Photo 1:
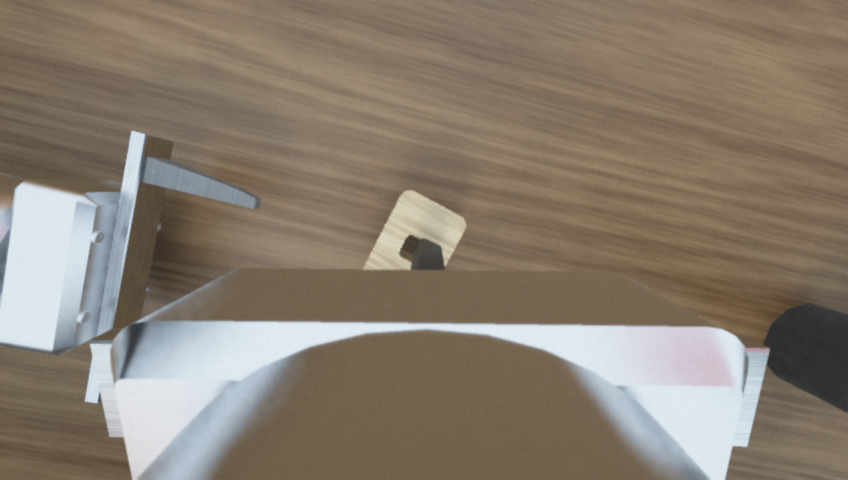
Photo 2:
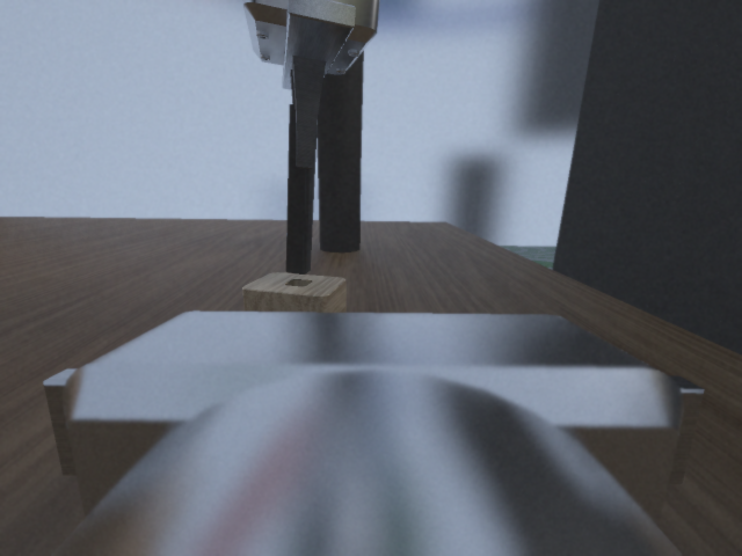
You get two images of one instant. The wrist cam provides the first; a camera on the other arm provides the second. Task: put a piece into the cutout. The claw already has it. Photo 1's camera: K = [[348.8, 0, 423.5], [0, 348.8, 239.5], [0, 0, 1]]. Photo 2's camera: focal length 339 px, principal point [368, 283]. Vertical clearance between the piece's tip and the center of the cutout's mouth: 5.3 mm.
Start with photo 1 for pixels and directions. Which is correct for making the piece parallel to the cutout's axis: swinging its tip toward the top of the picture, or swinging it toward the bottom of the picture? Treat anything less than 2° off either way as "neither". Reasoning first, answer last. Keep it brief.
Tip at [427, 252]
20 mm back along its center line: [427, 264]
If it were straight, that would be at [430, 260]
The difference has a component of 3.3 px toward the bottom of the picture
At about 2.31 px/mm, that's 3.3 / 2.31 = 1.4 mm
Its rear end leans asin(1.4 / 20) = 4° that way, so its tip points toward the top of the picture
Final answer: down

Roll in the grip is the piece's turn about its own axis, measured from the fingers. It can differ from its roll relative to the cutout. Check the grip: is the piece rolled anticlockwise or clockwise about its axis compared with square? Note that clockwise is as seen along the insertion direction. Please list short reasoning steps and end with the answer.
Across its tip, its midline runs from [416, 247] to [438, 257]
Square in the fingers, that would run from [415, 252] to [439, 252]
So it's rolled about 24° clockwise
Final answer: clockwise

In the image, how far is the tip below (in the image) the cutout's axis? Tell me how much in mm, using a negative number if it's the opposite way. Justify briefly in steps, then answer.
Tip at [427, 252], cutout at [414, 250]
Gap along the axis ≈ 5.3 mm
Pushed straight in, it lands at [426, 250]
Its miss has a component of 0.8 px toward the bottom of the picture
Scale that way ≈ 1.99 px/mm
Offset = 0.8 / 1.99 = 0.4 mm
Final answer: 0.4

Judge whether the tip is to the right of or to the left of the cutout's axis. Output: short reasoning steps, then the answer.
Tip at [427, 252], cutout at [414, 250]
Gap along the axis ≈ 5.3 mm
Pushed straight in, it lands at [426, 250]
Its miss has a component of 12.5 px to the right
Scale that way ≈ 2.01 px/mm
Offset = 12.5 / 2.01 = 6.2 mm
Final answer: right

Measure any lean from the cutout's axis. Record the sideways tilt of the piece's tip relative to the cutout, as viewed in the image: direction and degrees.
Right, 4°

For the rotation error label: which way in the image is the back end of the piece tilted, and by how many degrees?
Left, 4°
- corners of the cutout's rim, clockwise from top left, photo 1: [408, 233], [430, 244], [419, 266], [397, 255]
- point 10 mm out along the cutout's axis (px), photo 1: [414, 253]
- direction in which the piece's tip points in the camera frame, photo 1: [0.01, -0.21, 0.98]
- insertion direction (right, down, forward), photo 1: [-0.05, -0.14, 0.99]
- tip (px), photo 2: [298, 270]
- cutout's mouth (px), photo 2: [298, 282]
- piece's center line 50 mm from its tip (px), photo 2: [301, 179]
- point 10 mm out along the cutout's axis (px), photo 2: [298, 265]
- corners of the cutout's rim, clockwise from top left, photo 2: [283, 284], [293, 278], [313, 280], [304, 286]
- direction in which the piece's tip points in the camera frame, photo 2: [-0.10, 0.94, 0.32]
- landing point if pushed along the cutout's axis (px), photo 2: [298, 279]
